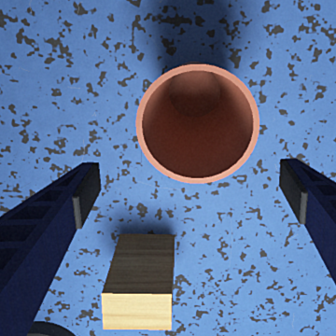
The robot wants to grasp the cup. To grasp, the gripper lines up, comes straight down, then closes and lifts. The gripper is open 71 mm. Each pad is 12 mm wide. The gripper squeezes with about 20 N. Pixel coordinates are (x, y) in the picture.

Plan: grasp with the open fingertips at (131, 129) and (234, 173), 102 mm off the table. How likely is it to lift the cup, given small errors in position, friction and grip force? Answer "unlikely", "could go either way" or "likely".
could go either way
